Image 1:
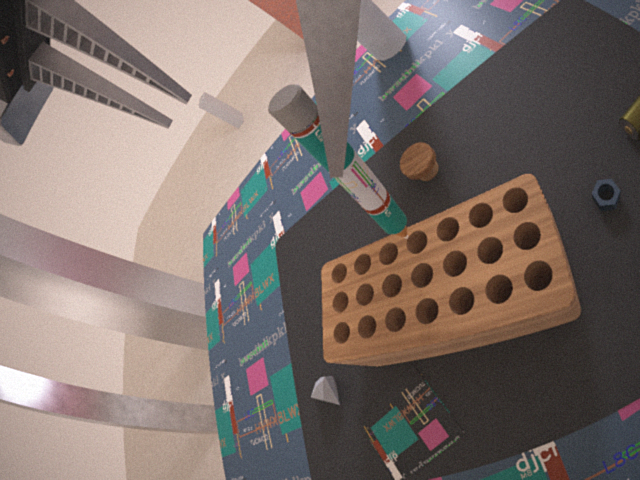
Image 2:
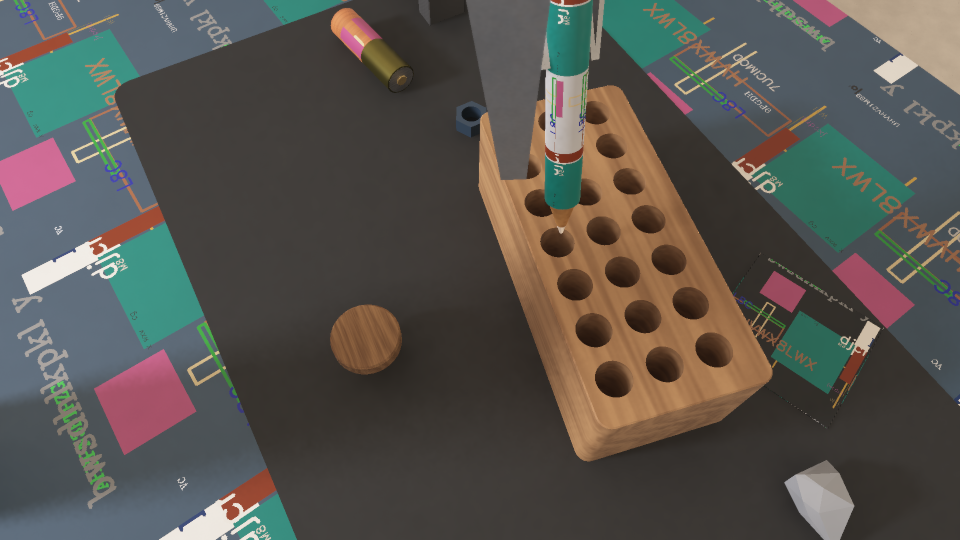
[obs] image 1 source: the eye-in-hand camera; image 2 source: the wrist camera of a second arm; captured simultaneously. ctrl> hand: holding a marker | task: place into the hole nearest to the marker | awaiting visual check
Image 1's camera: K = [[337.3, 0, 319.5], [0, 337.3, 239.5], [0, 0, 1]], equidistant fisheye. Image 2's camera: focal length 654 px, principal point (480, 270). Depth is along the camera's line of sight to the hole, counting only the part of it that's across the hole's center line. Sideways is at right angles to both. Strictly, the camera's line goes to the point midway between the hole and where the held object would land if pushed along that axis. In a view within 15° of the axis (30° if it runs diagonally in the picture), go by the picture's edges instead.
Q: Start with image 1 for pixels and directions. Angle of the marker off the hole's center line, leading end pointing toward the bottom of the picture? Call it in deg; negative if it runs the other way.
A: 10

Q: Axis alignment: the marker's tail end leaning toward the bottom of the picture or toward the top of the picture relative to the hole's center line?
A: Up

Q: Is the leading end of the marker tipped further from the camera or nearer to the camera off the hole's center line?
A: Further
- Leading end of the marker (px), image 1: (406, 237)
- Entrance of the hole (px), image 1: (416, 242)
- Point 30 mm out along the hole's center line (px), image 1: (391, 226)
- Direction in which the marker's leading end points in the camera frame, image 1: [0.54, 0.40, 0.74]
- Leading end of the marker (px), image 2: (561, 232)
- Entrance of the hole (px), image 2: (557, 242)
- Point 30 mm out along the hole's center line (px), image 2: (565, 207)
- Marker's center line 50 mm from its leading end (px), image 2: (564, 146)
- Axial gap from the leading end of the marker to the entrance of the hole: 0.0108 m
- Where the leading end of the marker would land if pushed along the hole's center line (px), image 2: (558, 244)
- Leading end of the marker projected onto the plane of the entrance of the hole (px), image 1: (415, 242)
